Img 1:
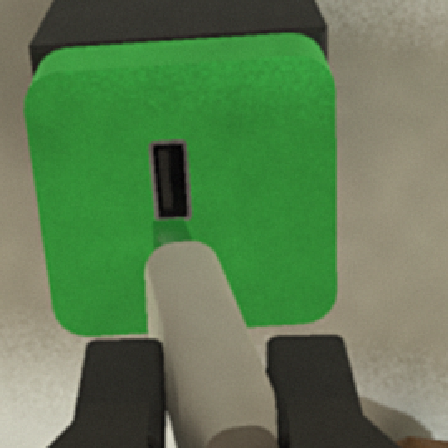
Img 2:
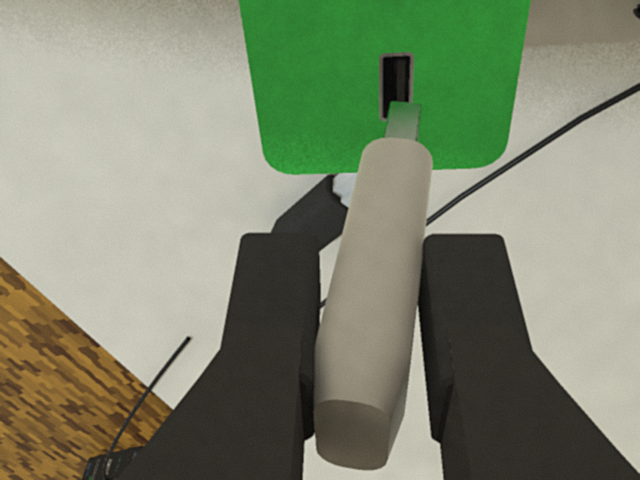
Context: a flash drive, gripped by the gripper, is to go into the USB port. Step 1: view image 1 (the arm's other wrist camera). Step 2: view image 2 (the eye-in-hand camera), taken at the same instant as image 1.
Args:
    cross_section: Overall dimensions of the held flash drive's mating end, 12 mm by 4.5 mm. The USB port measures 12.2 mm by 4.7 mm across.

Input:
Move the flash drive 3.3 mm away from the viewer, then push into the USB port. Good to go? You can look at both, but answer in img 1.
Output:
Not yet. That move goes the wrong way. Swing the flash drive's back end 9° to the left, pivoting on its tip. Roll it 2° anticlockwise, as seen from its back end. Move the flash drive 3.3 mm toward the viewer. Then guide it straight in.
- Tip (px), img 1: [169, 258]
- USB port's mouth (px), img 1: [170, 181]
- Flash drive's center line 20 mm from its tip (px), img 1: [192, 327]
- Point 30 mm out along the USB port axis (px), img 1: [166, 267]
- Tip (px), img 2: [403, 136]
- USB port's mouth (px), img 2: [396, 88]
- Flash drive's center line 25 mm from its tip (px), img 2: [383, 251]
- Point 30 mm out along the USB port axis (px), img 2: [406, 194]
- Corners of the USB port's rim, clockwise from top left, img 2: [382, 56], [410, 55], [408, 117], [382, 118]
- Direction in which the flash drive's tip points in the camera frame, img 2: [0.20, -0.69, 0.70]
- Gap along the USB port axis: 20.3 mm
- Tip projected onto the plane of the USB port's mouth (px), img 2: [396, 70]
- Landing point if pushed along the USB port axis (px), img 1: [172, 201]
